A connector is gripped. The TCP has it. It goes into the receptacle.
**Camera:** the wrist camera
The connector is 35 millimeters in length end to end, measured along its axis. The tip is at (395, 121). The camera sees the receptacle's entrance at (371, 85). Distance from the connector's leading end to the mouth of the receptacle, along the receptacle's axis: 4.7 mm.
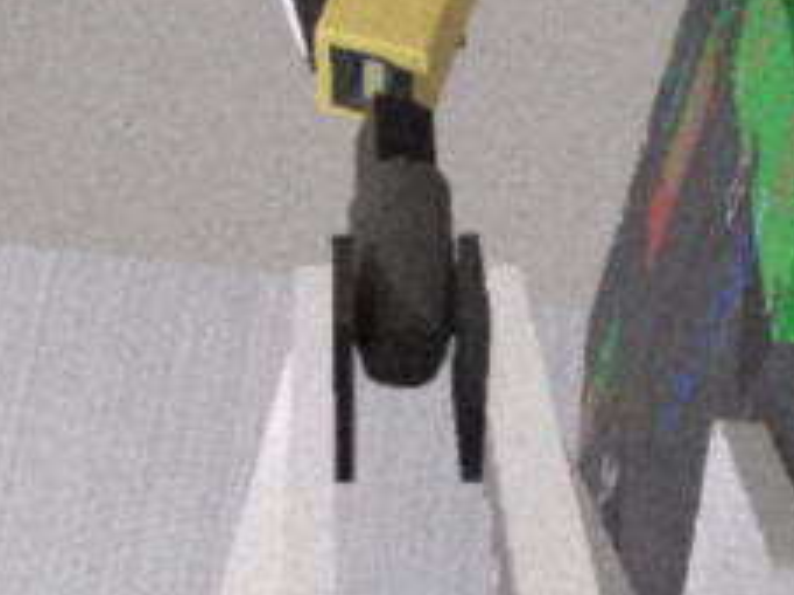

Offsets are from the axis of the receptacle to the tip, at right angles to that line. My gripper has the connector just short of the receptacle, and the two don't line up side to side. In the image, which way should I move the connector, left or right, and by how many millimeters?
Left, 4.0 mm

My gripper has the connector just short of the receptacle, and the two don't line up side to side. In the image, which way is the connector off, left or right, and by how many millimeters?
Right, 4.0 mm

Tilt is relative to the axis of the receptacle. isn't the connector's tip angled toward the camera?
no

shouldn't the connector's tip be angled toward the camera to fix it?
yes

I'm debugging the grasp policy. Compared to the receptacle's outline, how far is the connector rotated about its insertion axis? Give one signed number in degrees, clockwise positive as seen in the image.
15°

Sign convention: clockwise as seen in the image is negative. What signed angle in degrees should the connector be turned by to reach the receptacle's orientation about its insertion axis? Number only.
15

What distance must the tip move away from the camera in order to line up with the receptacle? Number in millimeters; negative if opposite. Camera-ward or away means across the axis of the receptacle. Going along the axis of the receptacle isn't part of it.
+1.4

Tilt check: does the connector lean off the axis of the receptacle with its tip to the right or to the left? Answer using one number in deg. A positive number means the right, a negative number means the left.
-16

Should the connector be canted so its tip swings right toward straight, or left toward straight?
Right

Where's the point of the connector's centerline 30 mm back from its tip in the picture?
(404, 324)

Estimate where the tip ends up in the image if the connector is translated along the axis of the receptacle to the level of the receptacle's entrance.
(407, 90)

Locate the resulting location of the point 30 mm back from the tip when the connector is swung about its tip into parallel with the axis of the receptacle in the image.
(311, 336)

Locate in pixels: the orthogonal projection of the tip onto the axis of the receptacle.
(359, 115)

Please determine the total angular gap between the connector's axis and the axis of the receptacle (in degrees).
20 deg
